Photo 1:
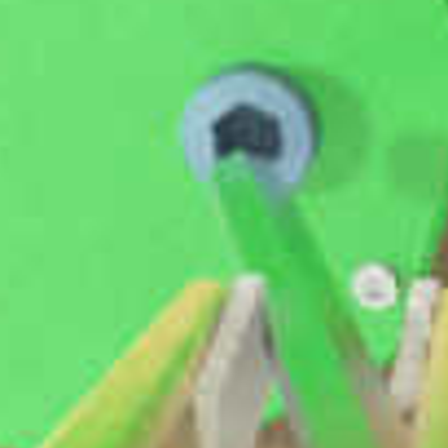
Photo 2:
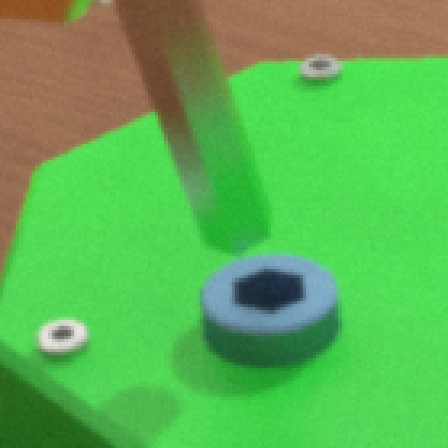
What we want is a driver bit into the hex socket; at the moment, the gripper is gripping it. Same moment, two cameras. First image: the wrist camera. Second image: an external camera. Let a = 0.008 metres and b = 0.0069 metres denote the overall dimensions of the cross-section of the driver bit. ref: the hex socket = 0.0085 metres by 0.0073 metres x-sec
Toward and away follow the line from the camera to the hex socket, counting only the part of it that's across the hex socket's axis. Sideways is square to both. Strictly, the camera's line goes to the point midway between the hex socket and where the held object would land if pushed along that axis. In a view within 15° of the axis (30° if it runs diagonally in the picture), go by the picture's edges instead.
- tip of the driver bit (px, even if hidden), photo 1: [242, 184]
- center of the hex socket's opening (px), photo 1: [247, 139]
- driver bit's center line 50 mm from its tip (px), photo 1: [325, 375]
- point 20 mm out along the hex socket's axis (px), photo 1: [212, 198]
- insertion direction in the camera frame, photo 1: [-0.01, -0.35, 0.94]
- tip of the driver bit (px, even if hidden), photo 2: [239, 230]
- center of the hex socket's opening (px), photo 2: [268, 290]
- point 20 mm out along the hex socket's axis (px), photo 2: [255, 124]
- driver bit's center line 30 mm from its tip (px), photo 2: [163, 18]
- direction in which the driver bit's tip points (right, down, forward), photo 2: [0.24, 0.72, 0.65]
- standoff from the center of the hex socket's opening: 6.9 mm
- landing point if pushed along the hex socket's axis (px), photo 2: [244, 286]
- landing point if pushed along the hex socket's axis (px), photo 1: [253, 164]
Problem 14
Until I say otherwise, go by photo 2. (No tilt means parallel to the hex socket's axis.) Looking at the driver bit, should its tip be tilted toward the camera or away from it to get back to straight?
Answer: toward
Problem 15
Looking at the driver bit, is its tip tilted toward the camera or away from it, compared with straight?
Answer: away
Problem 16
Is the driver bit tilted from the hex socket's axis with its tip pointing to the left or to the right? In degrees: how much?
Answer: right, 10°
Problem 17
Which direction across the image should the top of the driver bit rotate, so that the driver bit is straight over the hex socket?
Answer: Right
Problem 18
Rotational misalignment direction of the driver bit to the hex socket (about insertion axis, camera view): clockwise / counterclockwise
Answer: clockwise
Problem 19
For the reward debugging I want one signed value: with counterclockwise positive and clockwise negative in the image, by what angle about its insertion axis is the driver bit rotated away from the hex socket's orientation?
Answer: -6°
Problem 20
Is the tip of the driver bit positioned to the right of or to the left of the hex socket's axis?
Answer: left
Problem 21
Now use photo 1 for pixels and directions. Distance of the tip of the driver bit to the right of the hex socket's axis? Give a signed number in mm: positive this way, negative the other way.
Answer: 1.9
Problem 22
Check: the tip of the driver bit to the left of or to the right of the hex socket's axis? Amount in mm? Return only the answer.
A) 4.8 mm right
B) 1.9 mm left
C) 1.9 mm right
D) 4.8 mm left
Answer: C
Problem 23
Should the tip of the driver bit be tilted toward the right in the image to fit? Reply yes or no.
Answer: yes
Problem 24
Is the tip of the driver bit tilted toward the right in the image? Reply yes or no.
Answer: no
